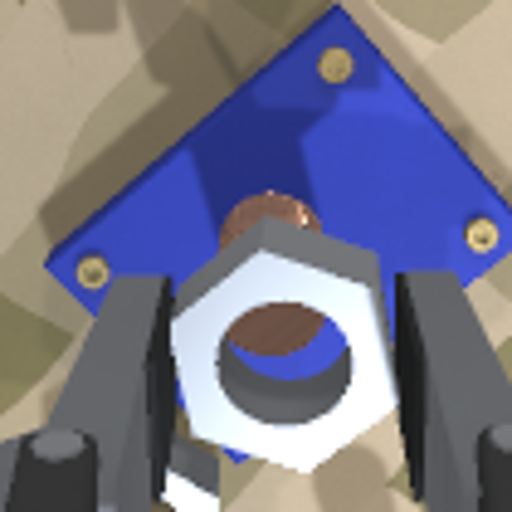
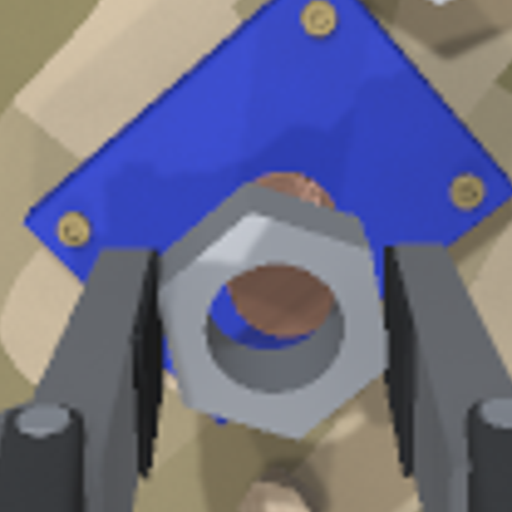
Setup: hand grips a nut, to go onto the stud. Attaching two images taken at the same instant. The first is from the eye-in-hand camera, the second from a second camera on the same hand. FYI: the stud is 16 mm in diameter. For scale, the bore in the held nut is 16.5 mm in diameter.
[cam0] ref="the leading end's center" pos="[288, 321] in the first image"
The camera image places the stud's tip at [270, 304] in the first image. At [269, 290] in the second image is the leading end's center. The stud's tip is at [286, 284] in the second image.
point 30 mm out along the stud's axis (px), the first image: [269, 399]
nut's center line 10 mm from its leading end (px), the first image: [285, 352]
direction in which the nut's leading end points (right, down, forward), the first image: [0.05, -0.37, 0.93]
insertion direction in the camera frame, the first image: [0.01, -0.35, 0.94]
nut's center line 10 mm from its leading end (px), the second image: [273, 318]
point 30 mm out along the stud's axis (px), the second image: [291, 381]
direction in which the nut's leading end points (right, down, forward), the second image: [-0.03, -0.33, 0.94]
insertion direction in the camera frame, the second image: [0.01, -0.35, 0.94]
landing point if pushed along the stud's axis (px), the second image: [269, 278]
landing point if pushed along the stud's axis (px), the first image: [287, 309]
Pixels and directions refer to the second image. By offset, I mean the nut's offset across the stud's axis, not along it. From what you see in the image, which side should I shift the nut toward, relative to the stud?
The right
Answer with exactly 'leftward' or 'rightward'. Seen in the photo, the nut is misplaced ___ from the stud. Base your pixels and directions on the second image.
leftward
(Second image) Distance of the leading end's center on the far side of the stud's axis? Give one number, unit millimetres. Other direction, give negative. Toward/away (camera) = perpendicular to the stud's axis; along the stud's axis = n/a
-1
